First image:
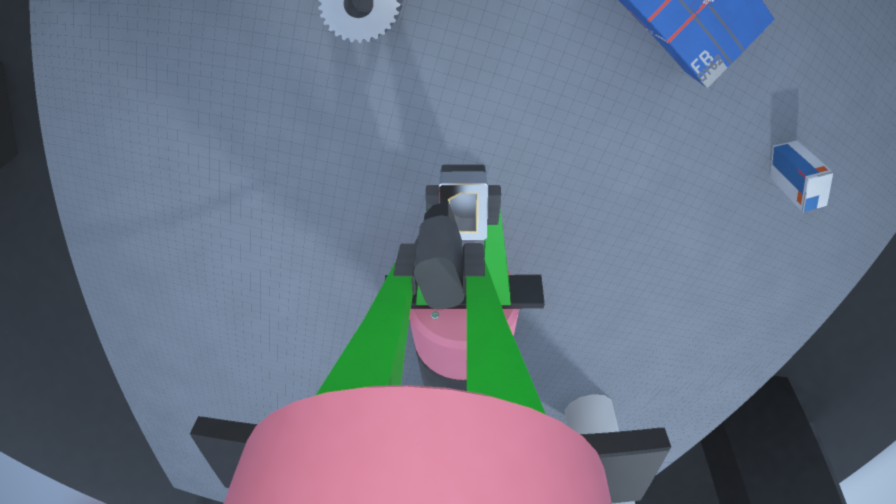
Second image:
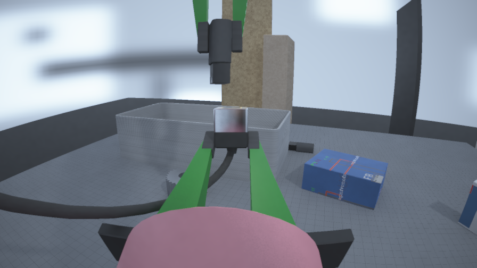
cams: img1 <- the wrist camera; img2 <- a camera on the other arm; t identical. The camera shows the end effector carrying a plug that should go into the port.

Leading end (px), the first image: [442, 223]
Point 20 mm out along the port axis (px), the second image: [231, 76]
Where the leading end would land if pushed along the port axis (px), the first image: [443, 206]
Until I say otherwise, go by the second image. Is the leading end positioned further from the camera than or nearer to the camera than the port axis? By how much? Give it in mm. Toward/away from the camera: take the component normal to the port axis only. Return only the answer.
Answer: 4.0 mm further
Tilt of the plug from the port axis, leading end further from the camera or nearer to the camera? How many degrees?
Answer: 0°
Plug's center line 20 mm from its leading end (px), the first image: [441, 249]
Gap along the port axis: 15.7 mm
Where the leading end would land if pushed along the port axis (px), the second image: [219, 107]
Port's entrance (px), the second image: [231, 107]
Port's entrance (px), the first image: [463, 213]
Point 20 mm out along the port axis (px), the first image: [463, 236]
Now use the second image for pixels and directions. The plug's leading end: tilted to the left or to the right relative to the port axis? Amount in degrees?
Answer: 1° left
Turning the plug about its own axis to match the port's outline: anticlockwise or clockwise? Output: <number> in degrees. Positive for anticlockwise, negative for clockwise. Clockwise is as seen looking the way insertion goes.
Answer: -17
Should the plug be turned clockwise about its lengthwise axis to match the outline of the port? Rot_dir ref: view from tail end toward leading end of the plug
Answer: Yes
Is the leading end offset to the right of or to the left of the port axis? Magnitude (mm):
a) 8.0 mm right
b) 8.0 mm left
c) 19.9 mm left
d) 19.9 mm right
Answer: b
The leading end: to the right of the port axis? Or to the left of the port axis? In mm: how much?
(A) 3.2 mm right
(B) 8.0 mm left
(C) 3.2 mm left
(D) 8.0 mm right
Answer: B
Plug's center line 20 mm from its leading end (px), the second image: [219, 53]
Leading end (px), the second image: [219, 83]
